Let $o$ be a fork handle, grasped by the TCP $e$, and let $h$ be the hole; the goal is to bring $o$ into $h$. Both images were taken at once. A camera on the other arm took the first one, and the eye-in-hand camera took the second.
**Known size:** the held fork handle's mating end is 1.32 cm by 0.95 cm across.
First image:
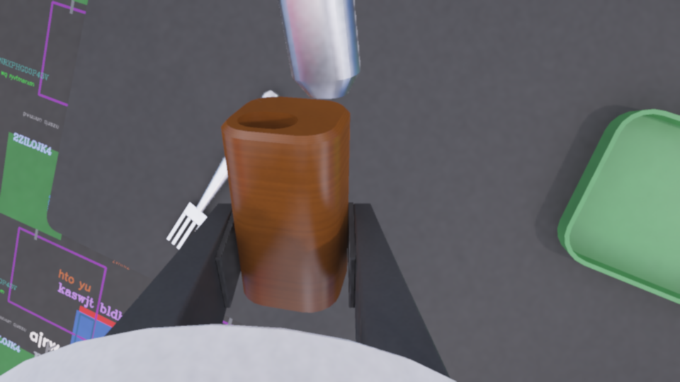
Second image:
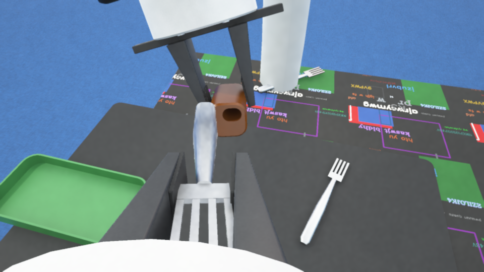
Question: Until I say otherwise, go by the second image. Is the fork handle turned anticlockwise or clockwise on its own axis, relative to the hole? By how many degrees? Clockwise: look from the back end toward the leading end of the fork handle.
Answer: Clockwise, 6°

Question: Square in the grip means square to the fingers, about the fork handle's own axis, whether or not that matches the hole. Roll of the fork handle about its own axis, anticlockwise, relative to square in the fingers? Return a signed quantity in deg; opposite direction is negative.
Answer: -2

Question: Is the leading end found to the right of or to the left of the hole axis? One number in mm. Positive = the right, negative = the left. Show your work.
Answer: Leading end at [205, 107], hole at [232, 114]
Gap along the axis ≈ 11.0 mm
Pushed straight in, it lands at [207, 101]
Its miss has a component of 26.7 px to the left
Scale that way ≈ 1.36 px/mm
Offset = 26.7 / 1.36 = 19.6 mm
Answer: -19.6

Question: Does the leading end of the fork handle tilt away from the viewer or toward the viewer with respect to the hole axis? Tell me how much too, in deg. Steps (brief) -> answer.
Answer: If it were straight, the fork handle would be seen about 22° from end-on
It's seen about 16° from end-on
Its back end leans 22 - 16 = 6° toward the viewer, so its leading end points away from the viewer
Answer: Away, 6°

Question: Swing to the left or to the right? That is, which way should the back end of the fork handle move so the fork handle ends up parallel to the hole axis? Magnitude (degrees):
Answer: Left, 5°

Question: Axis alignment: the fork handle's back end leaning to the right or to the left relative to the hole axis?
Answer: Right

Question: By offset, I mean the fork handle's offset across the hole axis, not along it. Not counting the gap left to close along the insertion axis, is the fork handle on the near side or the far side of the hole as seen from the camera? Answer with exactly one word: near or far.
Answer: near

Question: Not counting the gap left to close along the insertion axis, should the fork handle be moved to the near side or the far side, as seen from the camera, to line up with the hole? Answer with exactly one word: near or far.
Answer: far
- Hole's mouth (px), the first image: [267, 119]
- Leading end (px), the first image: [328, 93]
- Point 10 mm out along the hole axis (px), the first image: [264, 77]
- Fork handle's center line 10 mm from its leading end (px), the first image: [321, 39]
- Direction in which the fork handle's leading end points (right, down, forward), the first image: [0.12, 0.83, 0.54]
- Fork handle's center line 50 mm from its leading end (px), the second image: [205, 132]
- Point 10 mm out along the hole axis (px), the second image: [231, 120]
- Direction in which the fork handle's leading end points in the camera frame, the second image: [-0.11, -0.36, 0.93]
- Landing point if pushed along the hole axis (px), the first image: [329, 145]

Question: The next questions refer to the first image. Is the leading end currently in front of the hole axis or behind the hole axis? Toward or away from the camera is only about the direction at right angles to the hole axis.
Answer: In front
